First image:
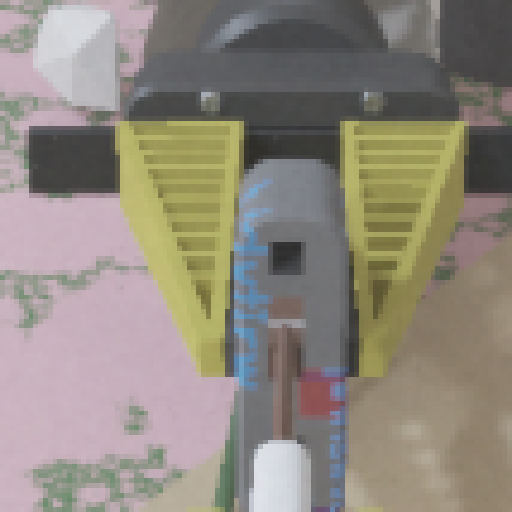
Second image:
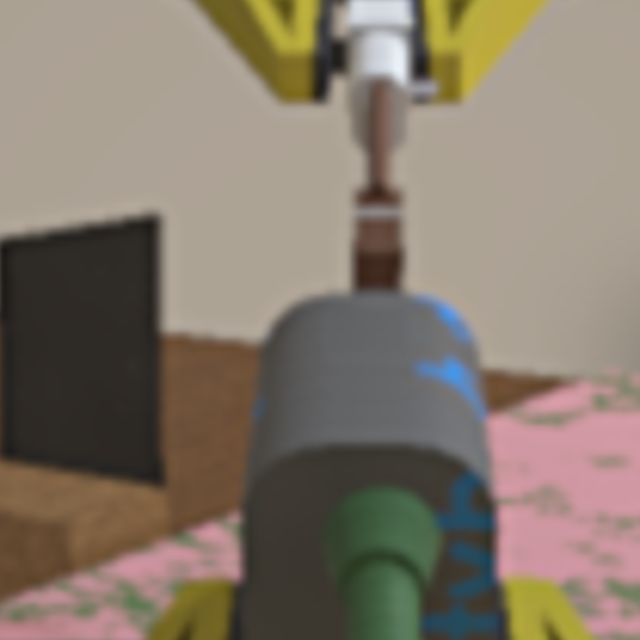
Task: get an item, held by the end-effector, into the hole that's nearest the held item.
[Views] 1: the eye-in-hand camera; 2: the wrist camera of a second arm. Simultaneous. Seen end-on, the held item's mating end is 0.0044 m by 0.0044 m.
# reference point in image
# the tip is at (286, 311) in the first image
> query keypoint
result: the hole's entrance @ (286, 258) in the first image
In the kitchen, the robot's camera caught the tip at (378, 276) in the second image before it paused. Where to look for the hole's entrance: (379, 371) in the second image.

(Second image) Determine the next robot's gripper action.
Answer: It's lined up and straight, so guide it straight in.

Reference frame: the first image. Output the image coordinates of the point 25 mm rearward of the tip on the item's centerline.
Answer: (284, 390)

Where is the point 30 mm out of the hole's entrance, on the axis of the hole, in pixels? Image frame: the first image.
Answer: (286, 341)

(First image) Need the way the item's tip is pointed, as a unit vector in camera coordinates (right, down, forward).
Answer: [0.02, -0.41, 0.91]

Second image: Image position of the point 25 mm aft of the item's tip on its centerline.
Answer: (378, 181)

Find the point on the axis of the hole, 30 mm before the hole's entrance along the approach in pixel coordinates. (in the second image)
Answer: (377, 235)

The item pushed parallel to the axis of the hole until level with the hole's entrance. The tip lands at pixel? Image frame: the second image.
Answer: (379, 371)

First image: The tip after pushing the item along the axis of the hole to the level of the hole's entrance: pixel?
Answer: (286, 258)
